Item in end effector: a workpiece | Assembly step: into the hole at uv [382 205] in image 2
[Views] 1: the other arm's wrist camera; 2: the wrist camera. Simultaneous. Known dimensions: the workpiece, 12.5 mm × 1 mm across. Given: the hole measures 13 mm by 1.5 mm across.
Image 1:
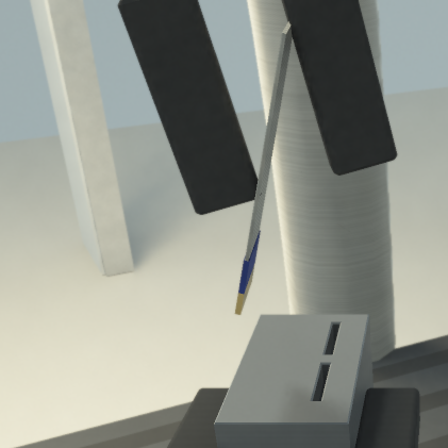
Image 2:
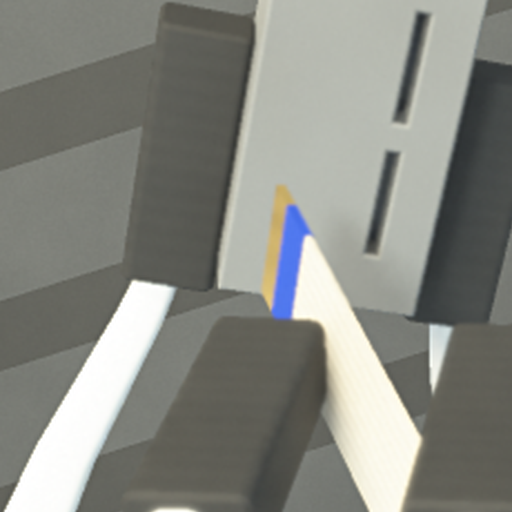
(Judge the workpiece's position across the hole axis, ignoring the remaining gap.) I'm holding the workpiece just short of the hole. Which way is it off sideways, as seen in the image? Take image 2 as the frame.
Left.
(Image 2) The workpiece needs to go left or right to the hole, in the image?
Right
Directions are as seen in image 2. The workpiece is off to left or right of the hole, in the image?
Left
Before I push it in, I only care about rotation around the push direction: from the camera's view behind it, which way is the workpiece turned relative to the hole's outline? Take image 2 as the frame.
Counterclockwise
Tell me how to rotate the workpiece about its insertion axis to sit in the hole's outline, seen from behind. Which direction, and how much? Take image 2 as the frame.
Clockwise, 3 degrees
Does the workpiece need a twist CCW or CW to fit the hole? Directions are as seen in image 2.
It needs a 3° twist CW.
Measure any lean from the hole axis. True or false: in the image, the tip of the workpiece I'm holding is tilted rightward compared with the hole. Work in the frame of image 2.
False
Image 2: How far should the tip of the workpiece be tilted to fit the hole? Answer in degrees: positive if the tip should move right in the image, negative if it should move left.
+15°
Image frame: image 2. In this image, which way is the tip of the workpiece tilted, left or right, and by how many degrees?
Left, 15 degrees
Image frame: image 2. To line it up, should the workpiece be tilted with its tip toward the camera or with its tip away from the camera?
Tilt it 5° with its tip away from the camera.
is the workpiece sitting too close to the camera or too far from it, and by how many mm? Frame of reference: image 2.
too close to the camera, 4.7 mm
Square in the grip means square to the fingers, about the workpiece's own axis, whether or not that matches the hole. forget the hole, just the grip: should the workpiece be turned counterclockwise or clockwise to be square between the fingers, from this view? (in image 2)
counterclockwise
